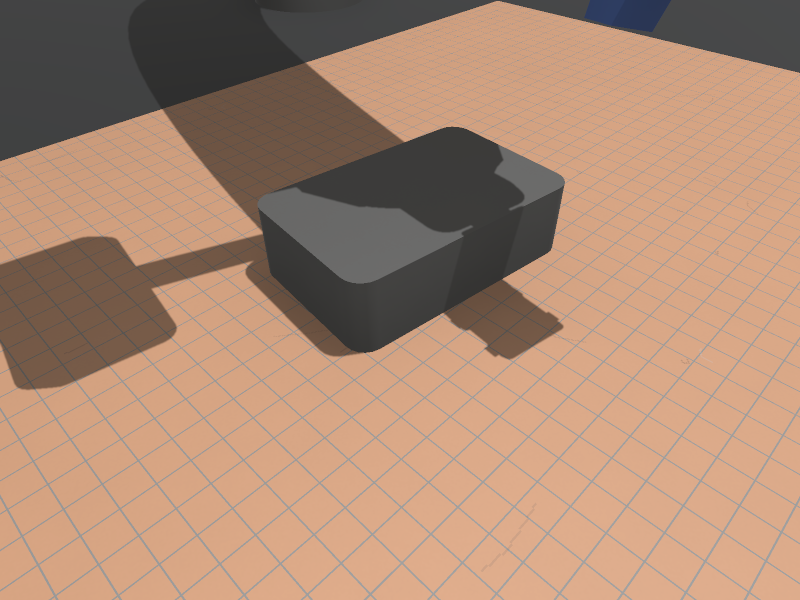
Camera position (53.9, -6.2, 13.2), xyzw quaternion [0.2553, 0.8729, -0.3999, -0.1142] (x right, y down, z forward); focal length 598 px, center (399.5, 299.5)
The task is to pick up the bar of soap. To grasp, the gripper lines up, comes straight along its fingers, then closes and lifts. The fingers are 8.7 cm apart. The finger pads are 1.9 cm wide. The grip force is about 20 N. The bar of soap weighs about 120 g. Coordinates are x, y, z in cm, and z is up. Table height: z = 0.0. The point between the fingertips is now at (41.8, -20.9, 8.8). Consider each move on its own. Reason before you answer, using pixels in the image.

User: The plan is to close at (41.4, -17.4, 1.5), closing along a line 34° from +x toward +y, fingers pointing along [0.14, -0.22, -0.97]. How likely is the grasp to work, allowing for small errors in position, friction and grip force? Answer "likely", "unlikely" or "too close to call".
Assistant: Open fingertips: (500, 330) and (565, 186)
Their height above the table: 1.5 cm
Way in: clear.
The fingers overlap it by 1.2 cm from their tips.
They meet a corner or a slope.
That's too steep for friction to hold.
Answer: unlikely

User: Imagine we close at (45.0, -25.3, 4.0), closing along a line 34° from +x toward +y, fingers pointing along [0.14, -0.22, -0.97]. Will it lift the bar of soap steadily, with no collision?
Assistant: Open fingertips: (258, 170) and (377, 75)
Their height above the table: 4.0 cm
Way in: clear.
Between the pads: nothing. They close 1.1 cm short of it.
Answer: No

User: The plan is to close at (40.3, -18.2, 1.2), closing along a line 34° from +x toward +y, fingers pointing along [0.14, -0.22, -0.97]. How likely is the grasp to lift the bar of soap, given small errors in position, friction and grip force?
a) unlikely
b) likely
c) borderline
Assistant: Open fingertips: (510, 308) and (570, 176)
Their height above the table: 1.2 cm
Way in: clear.
The fingers overlap it by 1.5 cm from their tips.
They only catch its edge, so the first finger pushes it aside.
Answer: a
